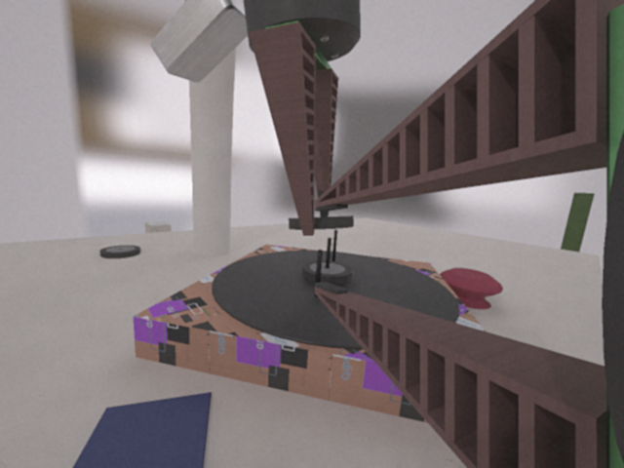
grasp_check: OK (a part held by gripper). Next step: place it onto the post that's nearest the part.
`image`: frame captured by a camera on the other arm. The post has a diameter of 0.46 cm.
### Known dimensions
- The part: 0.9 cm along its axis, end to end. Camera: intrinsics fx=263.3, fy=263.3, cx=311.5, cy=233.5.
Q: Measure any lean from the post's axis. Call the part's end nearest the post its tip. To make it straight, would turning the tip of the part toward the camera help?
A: No

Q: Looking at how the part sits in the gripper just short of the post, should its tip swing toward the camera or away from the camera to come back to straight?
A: Its tip should swing 6.7° away from the camera.

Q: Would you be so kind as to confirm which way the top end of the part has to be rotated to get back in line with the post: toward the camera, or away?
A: Toward

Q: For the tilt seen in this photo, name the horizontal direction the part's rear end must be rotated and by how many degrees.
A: Right, 6.0°

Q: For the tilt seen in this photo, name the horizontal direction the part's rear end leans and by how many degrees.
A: Left, 6.0°

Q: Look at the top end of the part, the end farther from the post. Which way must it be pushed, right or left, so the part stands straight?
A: Right
